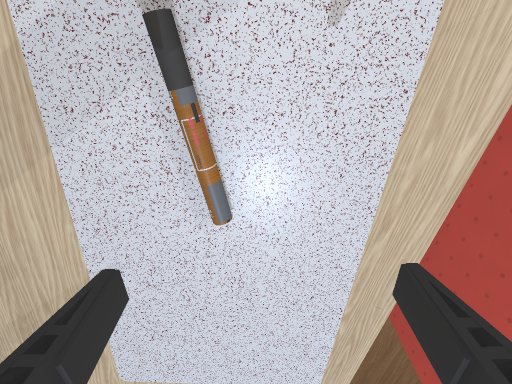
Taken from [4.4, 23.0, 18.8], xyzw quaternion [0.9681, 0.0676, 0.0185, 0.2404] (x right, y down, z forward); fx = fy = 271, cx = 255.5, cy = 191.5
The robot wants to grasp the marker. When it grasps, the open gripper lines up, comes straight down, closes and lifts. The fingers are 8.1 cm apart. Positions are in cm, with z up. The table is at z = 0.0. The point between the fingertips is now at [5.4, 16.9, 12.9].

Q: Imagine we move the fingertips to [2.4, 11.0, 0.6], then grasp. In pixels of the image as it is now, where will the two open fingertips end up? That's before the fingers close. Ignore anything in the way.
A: [158, 215] and [260, 213]

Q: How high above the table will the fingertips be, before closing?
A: 0.6 cm

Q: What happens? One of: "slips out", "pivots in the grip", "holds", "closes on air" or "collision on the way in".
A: holds
